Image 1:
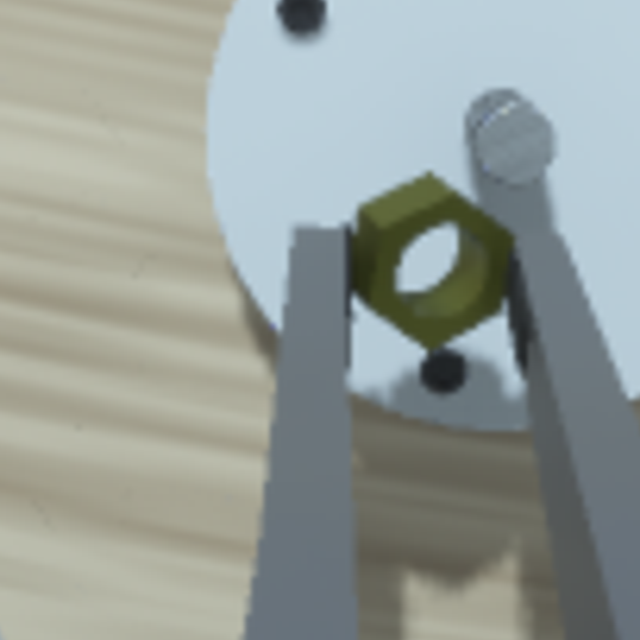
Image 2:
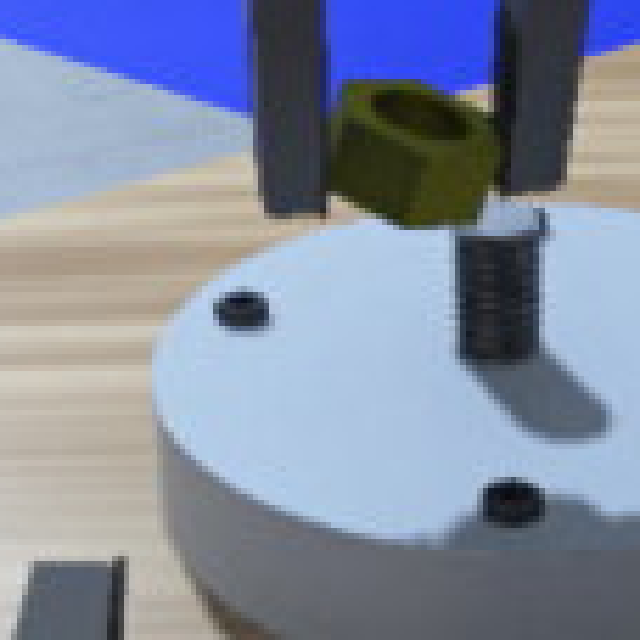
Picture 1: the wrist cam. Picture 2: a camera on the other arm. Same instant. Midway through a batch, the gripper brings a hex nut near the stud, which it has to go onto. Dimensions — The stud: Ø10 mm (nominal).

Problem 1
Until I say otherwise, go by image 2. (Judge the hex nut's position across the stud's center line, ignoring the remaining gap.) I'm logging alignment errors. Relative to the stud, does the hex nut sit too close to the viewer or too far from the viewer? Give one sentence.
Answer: It sits too close to the viewer.
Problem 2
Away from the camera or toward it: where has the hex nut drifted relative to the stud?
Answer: Toward it
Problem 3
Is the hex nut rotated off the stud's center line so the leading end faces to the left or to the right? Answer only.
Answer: left
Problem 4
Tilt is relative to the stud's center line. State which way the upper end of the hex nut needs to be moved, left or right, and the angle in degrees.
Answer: Left, 18 degrees
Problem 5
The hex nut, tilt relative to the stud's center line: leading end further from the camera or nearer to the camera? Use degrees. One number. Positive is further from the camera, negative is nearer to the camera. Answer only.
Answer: 2
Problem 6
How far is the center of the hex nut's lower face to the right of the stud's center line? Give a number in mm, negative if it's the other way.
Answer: -10
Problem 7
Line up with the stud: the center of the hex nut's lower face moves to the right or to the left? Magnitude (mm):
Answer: right, 10 mm
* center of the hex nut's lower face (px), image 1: (415, 248)
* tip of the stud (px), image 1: (516, 145)
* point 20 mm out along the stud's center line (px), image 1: (541, 178)
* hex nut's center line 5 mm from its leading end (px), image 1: (431, 262)
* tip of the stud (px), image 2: (495, 217)
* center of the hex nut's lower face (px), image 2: (396, 189)
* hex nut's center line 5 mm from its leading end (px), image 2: (411, 146)
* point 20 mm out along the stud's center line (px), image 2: (492, 41)
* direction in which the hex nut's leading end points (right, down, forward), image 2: [-0.26, 0.88, 0.40]
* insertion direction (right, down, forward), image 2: [0.05, 0.93, 0.37]
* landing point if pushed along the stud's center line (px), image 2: (399, 270)
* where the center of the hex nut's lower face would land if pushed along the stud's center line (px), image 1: (409, 230)
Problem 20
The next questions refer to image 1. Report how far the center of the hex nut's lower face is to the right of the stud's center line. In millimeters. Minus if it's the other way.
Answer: -13
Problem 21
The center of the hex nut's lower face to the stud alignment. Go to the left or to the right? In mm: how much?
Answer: right, 13 mm
